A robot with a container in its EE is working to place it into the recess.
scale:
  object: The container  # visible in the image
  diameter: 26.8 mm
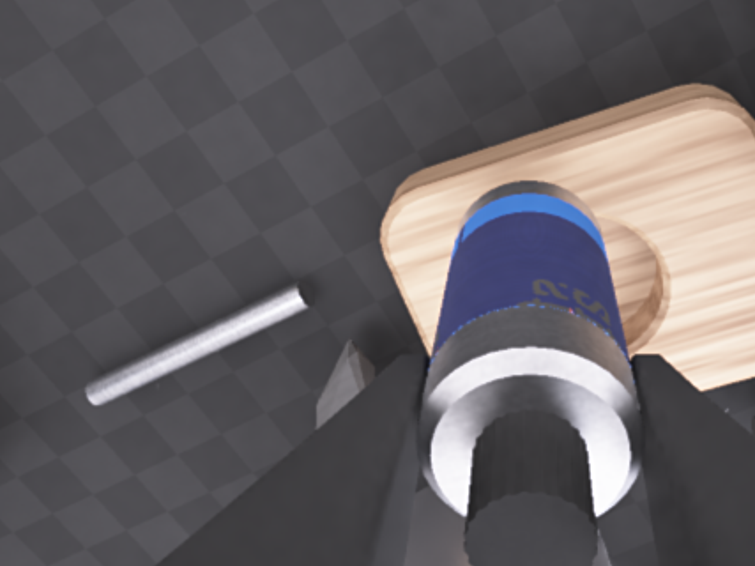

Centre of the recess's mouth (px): x=581, y=293
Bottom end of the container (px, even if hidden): x=529, y=244
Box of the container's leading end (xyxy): [466, 186, 591, 299]
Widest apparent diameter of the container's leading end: 125 px
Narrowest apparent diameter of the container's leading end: 112 px
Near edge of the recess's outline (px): x=576, y=218
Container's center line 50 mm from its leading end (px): x=530, y=434
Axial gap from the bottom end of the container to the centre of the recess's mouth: 12.7 mm
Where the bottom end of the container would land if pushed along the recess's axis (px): x=528, y=215
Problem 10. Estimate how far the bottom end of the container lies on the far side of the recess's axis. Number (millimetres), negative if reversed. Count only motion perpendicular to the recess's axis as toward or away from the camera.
-18.5
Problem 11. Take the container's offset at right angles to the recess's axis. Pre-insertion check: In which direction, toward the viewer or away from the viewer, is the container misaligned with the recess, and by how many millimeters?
Toward the viewer, 18.5 mm
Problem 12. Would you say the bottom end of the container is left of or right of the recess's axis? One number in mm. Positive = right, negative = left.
-9.3
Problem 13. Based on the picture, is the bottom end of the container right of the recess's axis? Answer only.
No
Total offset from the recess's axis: 20.7 mm
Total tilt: 0.0 degrees
